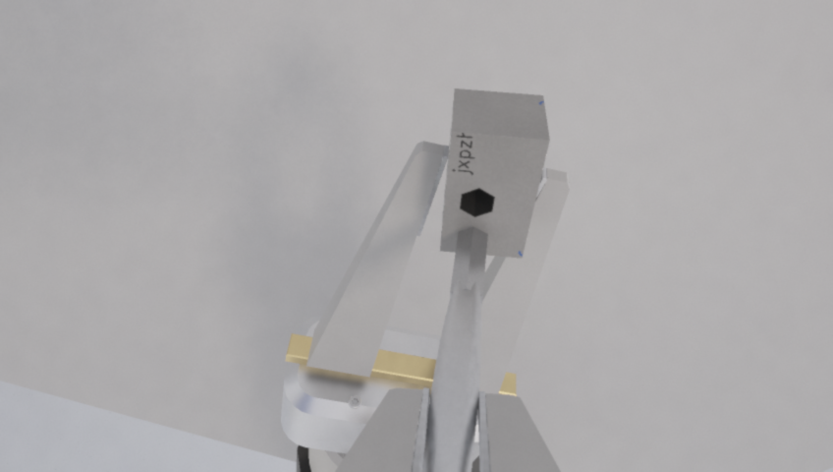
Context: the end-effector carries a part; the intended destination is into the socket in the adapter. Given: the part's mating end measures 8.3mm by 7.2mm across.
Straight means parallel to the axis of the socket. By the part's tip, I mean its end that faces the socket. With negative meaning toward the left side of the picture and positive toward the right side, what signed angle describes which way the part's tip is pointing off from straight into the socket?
+4°
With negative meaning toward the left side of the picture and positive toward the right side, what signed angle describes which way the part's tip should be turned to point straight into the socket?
-4°
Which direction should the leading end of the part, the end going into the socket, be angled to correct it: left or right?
left
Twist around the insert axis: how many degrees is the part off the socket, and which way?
4°, counterclockwise
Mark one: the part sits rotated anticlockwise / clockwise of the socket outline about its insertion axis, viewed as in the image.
anticlockwise
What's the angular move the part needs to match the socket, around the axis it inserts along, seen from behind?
4 degrees clockwise
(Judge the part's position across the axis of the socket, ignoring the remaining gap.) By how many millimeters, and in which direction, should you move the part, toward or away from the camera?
10.7 mm toward the camera
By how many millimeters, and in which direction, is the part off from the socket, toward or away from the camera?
10.7 mm away from the camera
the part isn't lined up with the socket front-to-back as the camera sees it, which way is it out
back, away from the camera
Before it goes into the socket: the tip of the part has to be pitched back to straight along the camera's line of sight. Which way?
Away from the lens
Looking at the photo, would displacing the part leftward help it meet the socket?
No
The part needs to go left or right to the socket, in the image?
Right
